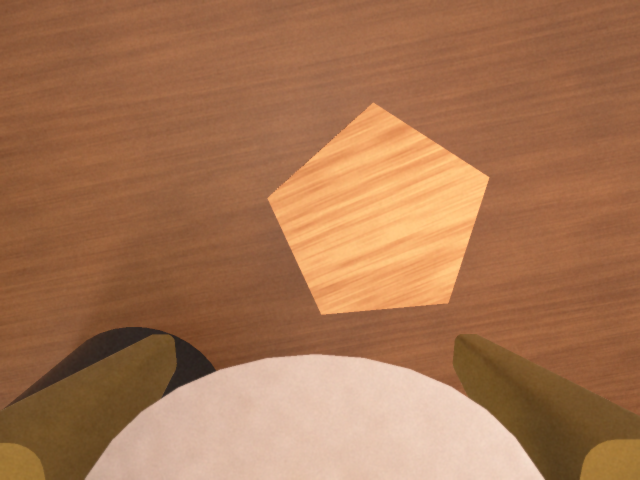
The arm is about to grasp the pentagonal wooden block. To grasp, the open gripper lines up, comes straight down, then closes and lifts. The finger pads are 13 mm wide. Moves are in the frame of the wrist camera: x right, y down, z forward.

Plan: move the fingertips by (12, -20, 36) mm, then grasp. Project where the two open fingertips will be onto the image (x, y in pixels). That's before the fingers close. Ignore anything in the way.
(239, 275) and (451, 275)

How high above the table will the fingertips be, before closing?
12 mm

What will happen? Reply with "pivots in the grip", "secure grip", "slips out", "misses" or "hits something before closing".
secure grip
